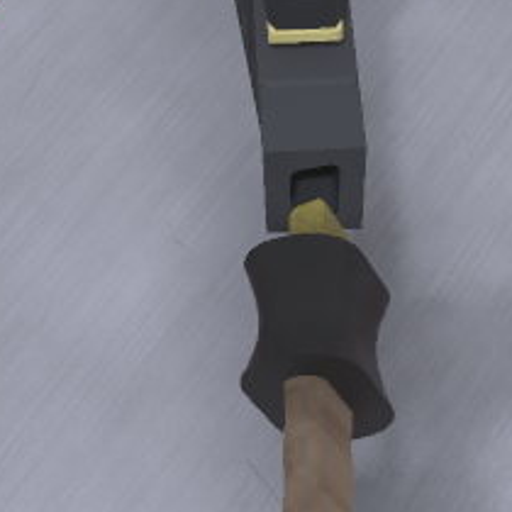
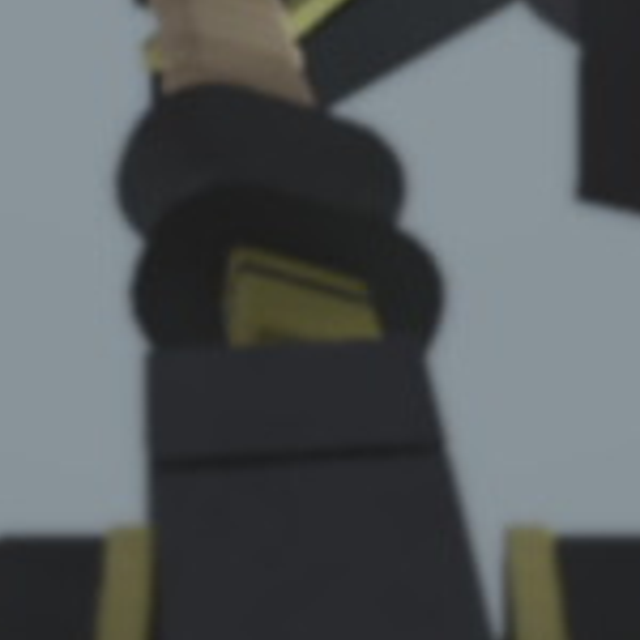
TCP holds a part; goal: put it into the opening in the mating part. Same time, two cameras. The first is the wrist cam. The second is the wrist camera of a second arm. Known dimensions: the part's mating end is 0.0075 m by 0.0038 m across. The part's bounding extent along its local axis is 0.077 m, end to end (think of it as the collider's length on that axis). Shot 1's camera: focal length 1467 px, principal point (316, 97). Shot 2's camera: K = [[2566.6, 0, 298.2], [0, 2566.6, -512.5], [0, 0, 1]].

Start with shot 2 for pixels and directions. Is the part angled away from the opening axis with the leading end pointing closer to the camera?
Yes

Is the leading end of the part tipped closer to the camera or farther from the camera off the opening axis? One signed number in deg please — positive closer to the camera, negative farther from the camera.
4

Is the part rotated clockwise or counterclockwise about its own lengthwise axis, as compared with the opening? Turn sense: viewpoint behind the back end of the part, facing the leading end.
Counterclockwise

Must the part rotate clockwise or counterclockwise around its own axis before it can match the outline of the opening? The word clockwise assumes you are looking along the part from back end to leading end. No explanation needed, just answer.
Clockwise

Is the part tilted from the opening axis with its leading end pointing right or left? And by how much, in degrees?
2 degrees right

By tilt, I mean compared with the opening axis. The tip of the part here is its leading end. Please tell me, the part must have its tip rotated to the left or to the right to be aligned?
To the left.
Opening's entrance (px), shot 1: (315, 191)
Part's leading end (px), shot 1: (318, 219)
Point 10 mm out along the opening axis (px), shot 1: (322, 277)
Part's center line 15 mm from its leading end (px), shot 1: (318, 360)
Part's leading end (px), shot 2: (307, 369)
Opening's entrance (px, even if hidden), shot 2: (282, 429)
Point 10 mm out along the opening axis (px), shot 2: (264, 306)
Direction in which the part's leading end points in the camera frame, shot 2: [0.13, 0.22, -0.97]
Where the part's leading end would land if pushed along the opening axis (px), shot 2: (317, 427)
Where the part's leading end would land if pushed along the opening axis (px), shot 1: (315, 181)

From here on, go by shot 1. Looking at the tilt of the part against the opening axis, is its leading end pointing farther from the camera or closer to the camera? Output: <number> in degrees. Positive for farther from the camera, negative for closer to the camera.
-2

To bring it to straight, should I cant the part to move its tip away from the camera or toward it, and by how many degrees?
Tip away from the camera, 2°
